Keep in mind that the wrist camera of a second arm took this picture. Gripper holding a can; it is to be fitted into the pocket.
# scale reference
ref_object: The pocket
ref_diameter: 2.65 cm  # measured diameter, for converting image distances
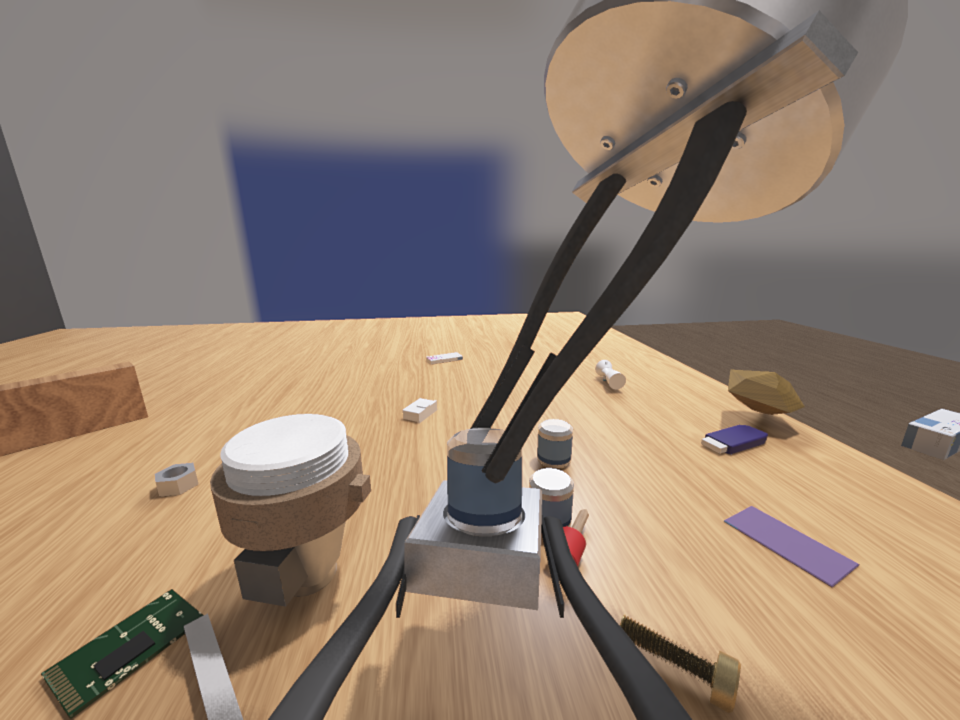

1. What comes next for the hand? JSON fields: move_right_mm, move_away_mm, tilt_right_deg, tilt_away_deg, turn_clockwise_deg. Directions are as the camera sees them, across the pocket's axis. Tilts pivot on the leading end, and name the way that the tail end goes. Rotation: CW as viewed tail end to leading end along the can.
{"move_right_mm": -0.2, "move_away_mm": 6.1, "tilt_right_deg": 1, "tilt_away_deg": -2, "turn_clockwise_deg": 0}
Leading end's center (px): (484, 520)
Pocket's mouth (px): (484, 512)
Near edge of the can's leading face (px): (484, 536)
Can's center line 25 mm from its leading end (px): (484, 440)
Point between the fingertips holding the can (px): (479, 459)
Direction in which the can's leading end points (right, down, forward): [0.00, 1.00, 0.08]
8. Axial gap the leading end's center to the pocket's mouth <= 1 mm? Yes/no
Yes
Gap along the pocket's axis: 0.6 mm
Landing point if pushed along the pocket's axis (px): (484, 522)
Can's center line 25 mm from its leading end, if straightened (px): (486, 441)
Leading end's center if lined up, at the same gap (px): (484, 510)
